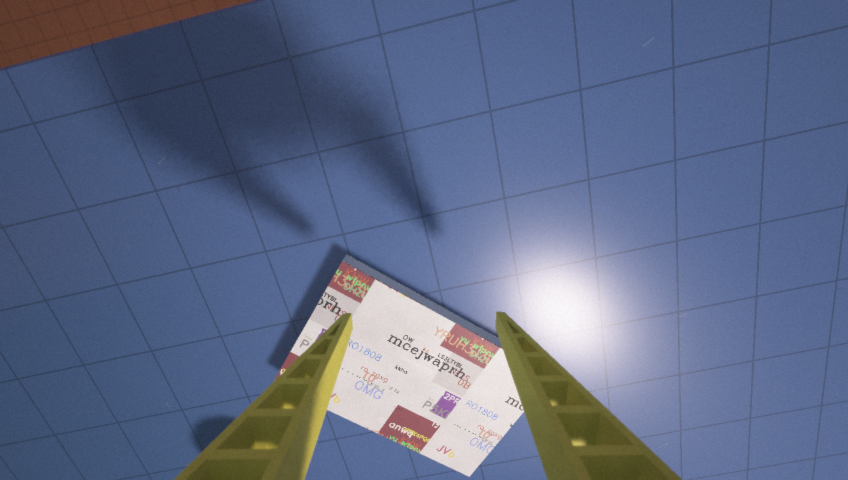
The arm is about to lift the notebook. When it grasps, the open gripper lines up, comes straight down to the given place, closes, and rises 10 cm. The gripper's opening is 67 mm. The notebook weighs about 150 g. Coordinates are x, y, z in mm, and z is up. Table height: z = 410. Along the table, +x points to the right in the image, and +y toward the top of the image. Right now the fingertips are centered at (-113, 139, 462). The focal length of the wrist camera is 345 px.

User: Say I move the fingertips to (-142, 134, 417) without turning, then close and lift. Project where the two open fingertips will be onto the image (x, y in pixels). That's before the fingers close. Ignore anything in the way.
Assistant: (317, 291) and (430, 290)

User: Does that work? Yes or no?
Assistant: No

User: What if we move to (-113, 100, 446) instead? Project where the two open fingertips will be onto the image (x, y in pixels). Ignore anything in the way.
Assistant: (362, 370) and (485, 369)

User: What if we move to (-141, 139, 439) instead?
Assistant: (307, 298) and (432, 297)

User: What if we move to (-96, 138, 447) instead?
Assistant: (390, 307) and (521, 306)
